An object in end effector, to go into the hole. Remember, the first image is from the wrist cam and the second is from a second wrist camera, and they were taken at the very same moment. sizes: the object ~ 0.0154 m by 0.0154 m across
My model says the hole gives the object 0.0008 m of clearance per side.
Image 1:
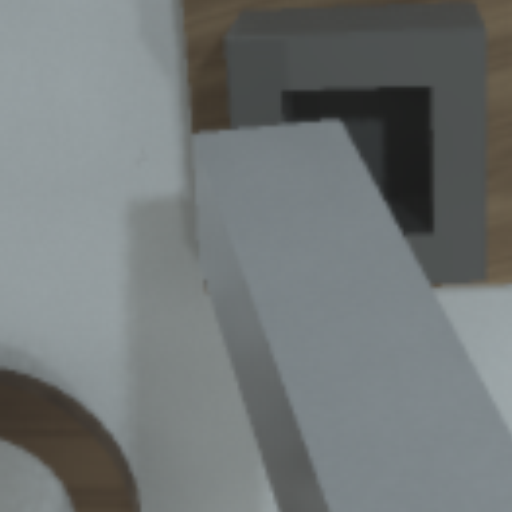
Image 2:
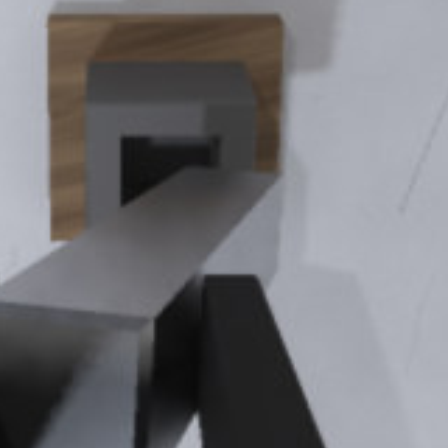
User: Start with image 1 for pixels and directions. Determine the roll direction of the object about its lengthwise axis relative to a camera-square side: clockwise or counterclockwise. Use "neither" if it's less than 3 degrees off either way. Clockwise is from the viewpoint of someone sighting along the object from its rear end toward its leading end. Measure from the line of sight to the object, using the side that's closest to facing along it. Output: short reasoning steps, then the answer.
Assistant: Across its leading end, its midline runs from (204, 196) to (328, 183)
Square to the camera, that would run from (208, 214) to (324, 164)
So it's rolled about 19° clockwise
Final answer: Clockwise
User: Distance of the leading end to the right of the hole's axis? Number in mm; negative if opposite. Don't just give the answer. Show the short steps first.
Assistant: Leading end at (266, 189), hole at (359, 163)
Gap along the axis ≈ 13.1 mm
Pushed straight in, it lands at (274, 162)
Its miss has a component of 84.2 px left
Scale that way ≈ 8.76 px/mm
Offset = 84.2 / 8.76 = 9.6 mm
Final answer: -9.6
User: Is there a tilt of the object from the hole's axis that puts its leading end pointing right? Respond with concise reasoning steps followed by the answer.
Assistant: Leading end at (266, 189)
50 mm back along its center line: (388, 477)
If it were straight, that would be at (218, 347)
The difference has a component of 165.7 px right
At about 12.78 px/mm, that's 165.7 / 12.78 = 13.0 mm
Its rear end leans asin(13.0 / 50) = 15° that way, so its leading end points left
Final answer: No
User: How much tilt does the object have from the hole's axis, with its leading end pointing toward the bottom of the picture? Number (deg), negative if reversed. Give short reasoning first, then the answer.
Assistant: Leading end at (266, 189)
50 mm back along its center line: (388, 477)
If it were straight, that would be at (218, 347)
The difference has a component of 143.8 px toward the bottom of the picture
At about 11.97 px/mm, that's 143.8 / 11.97 = 12.0 mm
Its rear end leans asin(12.0 / 50) = 14° that way, so its leading end points toward the top of the picture
Final answer: -14
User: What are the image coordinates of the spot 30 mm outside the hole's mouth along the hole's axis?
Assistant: (354, 233)
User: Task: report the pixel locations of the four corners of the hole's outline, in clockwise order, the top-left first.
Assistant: (281, 91), (432, 85), (434, 234), (289, 239)
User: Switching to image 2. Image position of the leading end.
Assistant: (233, 216)
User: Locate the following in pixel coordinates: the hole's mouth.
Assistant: (170, 182)
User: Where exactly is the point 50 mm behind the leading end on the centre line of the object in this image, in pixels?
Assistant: (169, 284)
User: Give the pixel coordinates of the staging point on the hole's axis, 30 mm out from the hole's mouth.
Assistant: (179, 262)
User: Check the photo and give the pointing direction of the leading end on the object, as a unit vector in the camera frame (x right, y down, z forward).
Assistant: [0.21, -0.01, 0.98]
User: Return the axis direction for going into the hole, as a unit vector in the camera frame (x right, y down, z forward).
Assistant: [-0.04, -0.27, 0.96]
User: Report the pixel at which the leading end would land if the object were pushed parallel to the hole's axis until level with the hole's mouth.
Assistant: (226, 184)
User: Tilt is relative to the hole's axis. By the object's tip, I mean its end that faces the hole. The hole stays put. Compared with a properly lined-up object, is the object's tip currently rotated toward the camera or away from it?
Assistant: The tip is rotated 17° away from the camera.
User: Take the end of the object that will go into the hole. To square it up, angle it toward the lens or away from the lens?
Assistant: Toward the lens
